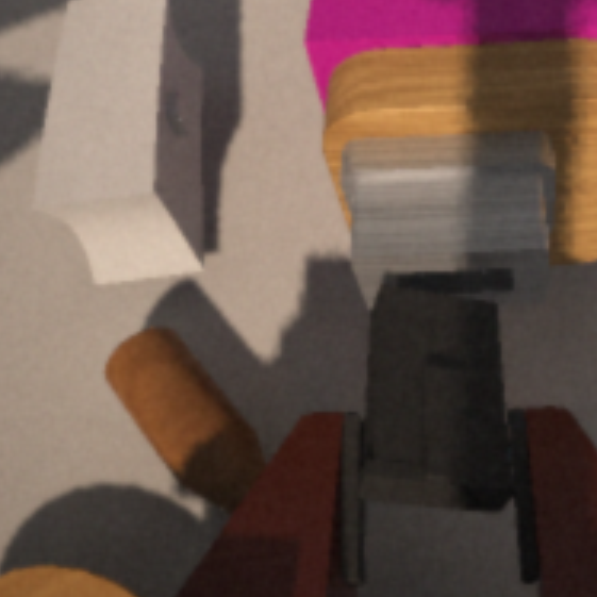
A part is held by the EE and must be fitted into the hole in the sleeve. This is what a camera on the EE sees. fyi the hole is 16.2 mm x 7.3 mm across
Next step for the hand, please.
Swing the part's rear end 11.9° farther from the camera, pivoting on its leading end. Twist it 20.3° counterclockwise, as seen from its rear end. Shift the part 2.8 mm right and 0.7 mm farther from the camera. Then guide it straight in.
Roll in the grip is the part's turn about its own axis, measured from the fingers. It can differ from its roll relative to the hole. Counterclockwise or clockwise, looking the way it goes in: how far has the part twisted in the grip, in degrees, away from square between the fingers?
clockwise, 19.3 degrees
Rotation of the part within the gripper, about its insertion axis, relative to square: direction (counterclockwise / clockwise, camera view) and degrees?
clockwise, 19.3°
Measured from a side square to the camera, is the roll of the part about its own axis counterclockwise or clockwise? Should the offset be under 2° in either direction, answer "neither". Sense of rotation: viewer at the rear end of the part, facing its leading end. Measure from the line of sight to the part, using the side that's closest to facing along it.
clockwise
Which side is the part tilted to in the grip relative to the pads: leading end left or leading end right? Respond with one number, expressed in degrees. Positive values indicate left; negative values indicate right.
0.3
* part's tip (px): (433, 306)
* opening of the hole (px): (453, 282)
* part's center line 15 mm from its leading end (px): (434, 402)
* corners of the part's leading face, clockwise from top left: (380, 281), (497, 301), (482, 328), (370, 310)
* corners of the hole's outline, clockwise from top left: (390, 272), (512, 267), (513, 291), (397, 296)
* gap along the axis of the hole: 3.9 mm
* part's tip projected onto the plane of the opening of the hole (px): (432, 280)
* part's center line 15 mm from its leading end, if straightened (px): (435, 412)
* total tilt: 11.9°
